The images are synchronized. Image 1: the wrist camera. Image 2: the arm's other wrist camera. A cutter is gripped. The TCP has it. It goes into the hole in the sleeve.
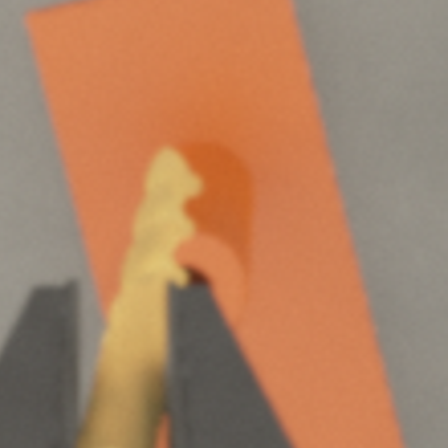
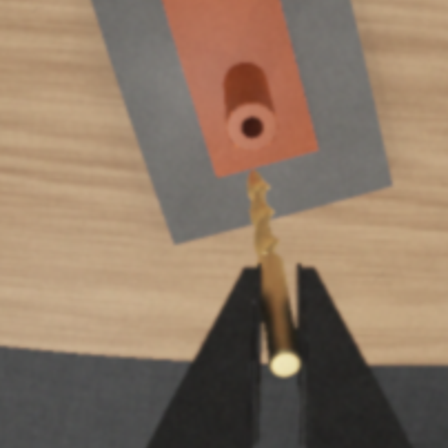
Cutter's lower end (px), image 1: [176, 171]
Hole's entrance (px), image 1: [186, 292]
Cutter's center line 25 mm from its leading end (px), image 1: [160, 247]
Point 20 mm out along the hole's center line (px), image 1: [175, 362]
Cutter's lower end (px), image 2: [257, 178]
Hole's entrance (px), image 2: [252, 127]
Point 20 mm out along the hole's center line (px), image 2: [257, 158]
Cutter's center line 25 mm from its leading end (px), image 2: [263, 223]
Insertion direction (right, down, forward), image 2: [-0.09, -0.30, 0.95]
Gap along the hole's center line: 1.3 mm
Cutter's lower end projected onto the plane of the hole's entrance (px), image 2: [256, 176]
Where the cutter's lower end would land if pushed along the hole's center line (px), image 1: [177, 168]

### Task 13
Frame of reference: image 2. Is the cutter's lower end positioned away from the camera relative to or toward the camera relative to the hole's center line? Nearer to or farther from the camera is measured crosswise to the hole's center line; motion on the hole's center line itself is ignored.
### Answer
Away

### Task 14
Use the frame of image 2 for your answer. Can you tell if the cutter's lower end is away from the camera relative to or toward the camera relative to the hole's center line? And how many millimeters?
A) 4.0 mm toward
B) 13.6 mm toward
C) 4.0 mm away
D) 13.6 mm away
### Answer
D
